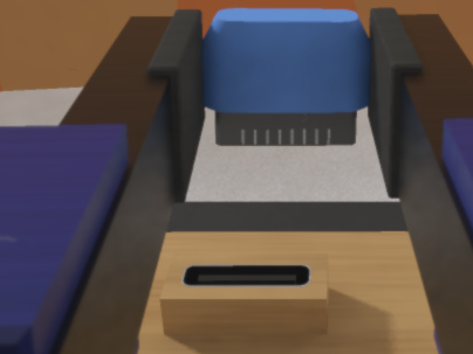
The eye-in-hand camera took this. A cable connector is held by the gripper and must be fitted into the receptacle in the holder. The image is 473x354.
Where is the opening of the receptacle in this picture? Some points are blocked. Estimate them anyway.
(246, 275)
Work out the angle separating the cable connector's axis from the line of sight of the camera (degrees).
66
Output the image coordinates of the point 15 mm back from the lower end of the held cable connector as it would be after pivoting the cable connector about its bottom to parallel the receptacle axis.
(283, 80)
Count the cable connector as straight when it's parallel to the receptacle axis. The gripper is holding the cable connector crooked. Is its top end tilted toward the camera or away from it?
away
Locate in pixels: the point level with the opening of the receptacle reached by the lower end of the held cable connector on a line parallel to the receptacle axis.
(292, 299)
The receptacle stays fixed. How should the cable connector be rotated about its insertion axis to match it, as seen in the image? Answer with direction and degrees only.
clockwise 4 degrees
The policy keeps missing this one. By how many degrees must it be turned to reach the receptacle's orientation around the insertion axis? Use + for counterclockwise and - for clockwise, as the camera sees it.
-4°
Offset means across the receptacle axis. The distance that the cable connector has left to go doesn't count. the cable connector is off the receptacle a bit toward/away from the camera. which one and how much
toward, 9.7 mm
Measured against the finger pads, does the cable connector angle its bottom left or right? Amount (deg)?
1° left
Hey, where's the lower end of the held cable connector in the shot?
(286, 140)
